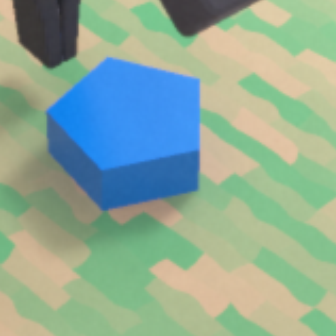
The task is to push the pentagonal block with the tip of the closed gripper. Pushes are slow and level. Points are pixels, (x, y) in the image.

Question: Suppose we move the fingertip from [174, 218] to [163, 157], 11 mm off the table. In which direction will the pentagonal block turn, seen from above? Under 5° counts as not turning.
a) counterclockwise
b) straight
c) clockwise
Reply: a
